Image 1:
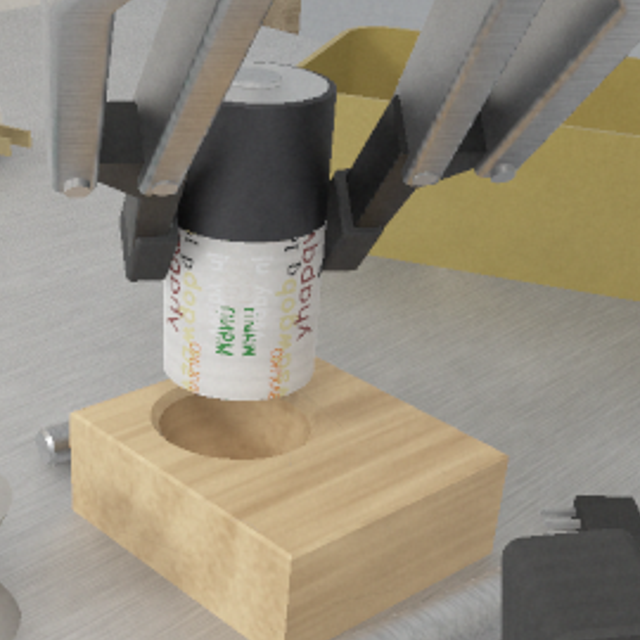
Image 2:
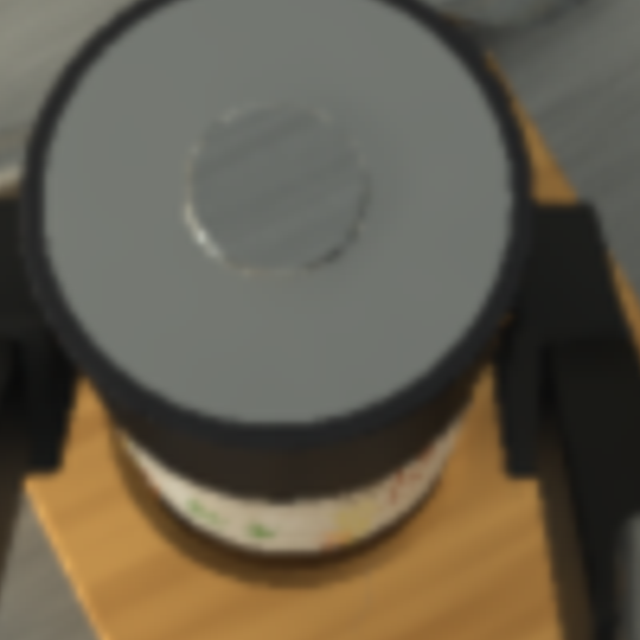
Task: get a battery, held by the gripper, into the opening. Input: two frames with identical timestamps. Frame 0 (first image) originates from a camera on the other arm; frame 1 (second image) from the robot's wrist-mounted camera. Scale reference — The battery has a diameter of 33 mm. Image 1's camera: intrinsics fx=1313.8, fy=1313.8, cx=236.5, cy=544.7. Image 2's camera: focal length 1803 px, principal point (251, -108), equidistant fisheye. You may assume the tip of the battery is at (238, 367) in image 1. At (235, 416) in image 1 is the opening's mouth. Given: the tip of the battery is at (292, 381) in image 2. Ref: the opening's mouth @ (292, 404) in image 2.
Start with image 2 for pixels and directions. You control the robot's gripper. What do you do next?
It's lined up and straight, so slide it straight in.

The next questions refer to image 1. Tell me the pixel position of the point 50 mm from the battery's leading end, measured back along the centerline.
(249, 138)

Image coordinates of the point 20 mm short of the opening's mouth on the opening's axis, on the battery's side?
(239, 335)

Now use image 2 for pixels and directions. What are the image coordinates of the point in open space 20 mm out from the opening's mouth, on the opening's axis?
(288, 364)

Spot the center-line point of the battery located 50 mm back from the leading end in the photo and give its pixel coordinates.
(280, 239)

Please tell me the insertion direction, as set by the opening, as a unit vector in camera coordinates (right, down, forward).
[0.04, 0.45, 0.89]

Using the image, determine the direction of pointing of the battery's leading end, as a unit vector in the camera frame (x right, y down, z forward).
[0.04, 0.45, 0.89]

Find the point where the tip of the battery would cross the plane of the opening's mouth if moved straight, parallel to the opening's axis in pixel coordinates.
(294, 404)

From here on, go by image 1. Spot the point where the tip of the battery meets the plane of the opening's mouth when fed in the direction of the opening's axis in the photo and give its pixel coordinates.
(236, 416)
